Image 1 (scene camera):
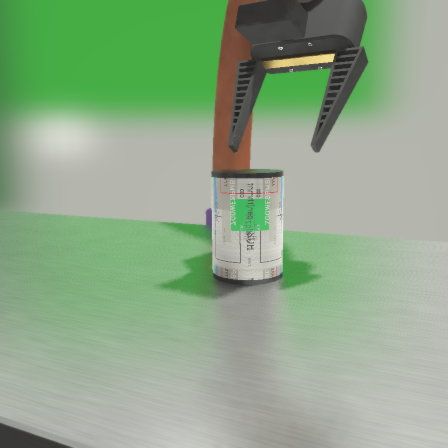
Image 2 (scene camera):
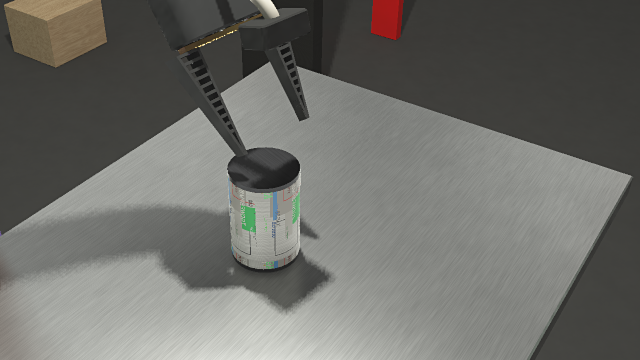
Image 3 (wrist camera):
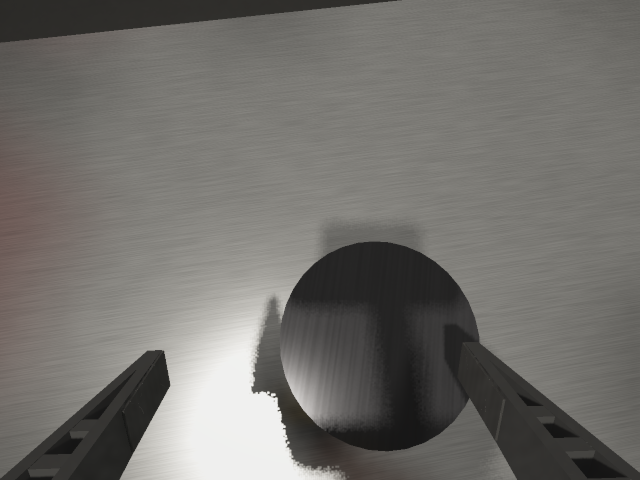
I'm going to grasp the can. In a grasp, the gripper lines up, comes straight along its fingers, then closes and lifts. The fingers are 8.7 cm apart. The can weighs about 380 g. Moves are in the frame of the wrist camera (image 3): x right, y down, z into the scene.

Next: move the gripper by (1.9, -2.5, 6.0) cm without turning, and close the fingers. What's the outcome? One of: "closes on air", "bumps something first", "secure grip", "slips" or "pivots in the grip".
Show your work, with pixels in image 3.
Open fingertips: (264, 267) and (446, 263)
Their height above the table: 8.2 cm
Way in: clear.
The fingers overlap it by 3.8 cm from their tips.
Width at the pads: 7.1 cm
Once gripped, the pads press on it about 5° from head-on.
Weight: about 380 g
Center of mass: (360, 338)
The pads can hold that.
Answer: secure grip
